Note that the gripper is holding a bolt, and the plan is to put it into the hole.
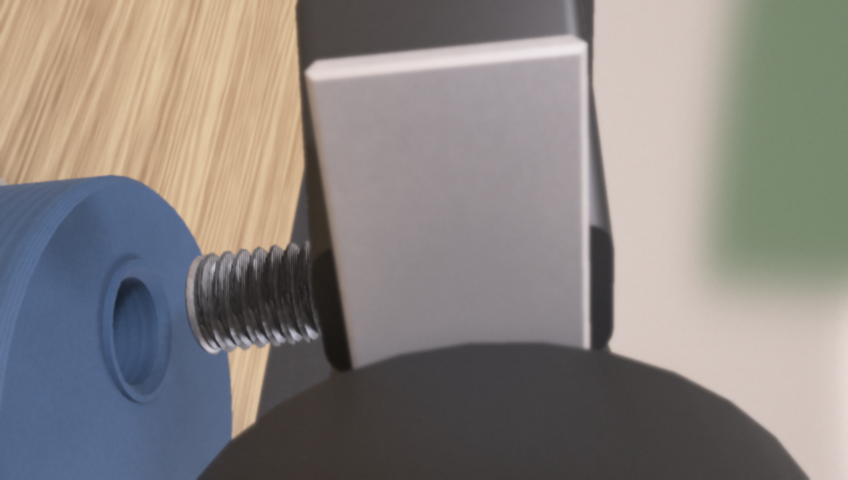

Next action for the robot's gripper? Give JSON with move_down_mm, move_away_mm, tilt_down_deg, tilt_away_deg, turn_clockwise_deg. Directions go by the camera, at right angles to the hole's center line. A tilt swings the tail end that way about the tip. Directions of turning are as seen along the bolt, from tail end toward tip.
{"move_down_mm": 3.9, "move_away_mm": 0.2, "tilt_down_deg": 2, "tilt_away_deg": 1, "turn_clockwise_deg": 0}
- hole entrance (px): (144, 329)
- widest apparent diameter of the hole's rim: 109 px
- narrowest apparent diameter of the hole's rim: 49 px
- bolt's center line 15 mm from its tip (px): (279, 294)
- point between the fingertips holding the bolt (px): (454, 249)
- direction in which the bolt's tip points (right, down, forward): [-0.99, 0.13, 0.06]
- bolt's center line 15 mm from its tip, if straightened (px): (280, 297)
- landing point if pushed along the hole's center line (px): (143, 309)
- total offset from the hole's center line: 3.9 mm
